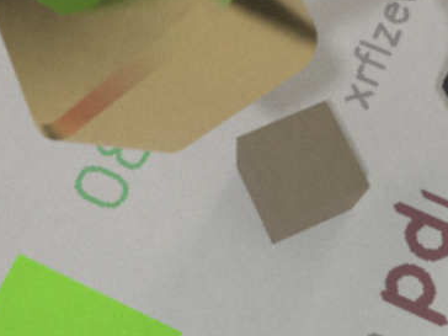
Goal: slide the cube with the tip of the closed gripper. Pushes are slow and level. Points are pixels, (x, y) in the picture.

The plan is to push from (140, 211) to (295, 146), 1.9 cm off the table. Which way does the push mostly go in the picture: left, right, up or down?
right

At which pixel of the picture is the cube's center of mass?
(297, 176)

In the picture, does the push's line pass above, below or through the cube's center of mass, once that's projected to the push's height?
Above it

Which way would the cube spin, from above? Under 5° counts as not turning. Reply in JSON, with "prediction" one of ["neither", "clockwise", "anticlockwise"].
{"prediction": "clockwise"}
